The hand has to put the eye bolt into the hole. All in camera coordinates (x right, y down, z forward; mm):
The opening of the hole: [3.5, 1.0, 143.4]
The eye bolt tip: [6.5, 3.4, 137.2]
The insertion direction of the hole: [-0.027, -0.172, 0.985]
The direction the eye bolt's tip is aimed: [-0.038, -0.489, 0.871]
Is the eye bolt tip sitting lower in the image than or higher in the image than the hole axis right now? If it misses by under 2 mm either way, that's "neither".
neither
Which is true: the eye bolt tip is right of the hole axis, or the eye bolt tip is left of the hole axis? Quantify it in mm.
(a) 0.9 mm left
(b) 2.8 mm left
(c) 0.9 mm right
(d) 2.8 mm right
d
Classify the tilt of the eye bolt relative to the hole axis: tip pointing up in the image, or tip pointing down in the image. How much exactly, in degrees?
Up, 19.4°
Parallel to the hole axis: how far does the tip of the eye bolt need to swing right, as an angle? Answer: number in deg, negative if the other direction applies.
0.7
